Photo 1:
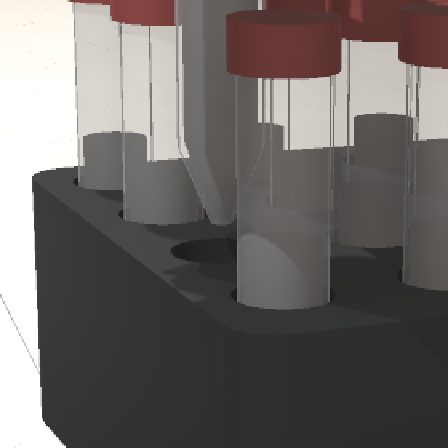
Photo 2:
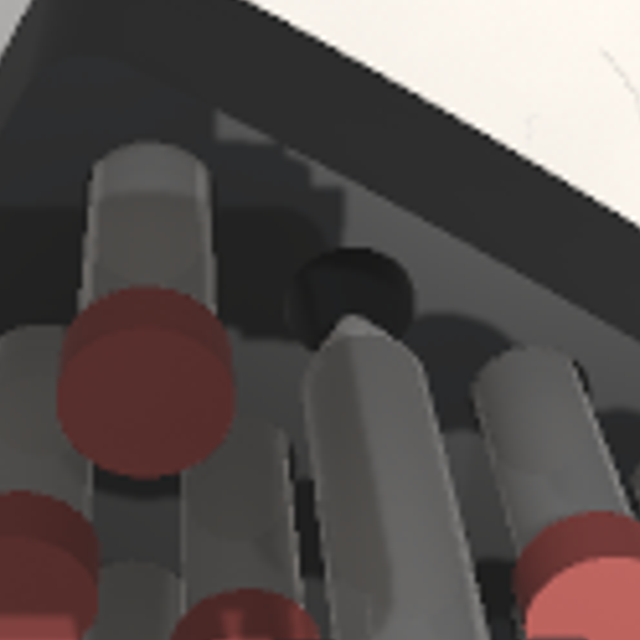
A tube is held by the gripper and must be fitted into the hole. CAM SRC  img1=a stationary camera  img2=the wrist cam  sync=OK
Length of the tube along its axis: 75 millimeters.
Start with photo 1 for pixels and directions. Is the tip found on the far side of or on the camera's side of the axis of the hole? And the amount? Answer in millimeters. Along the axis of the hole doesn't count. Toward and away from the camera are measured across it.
far side, 0.1 mm
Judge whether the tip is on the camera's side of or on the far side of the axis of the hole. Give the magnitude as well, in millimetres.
far side, 0.1 mm
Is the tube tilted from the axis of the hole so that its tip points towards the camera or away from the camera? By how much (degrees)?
0°
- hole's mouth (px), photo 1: x=219, y=250
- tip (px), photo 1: x=221, y=222
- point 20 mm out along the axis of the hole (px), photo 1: x=218, y=130
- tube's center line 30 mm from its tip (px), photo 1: x=220, y=38
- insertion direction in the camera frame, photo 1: [-0.02, 0.95, 0.32]
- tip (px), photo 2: x=352, y=328
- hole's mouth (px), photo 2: x=350, y=305
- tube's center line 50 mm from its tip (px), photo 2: x=405, y=608
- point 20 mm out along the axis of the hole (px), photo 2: x=368, y=395
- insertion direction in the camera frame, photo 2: [0.00, -0.62, 0.78]
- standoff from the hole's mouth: 4.8 mm
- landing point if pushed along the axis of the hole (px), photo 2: x=348, y=307
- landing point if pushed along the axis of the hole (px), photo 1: x=221, y=250
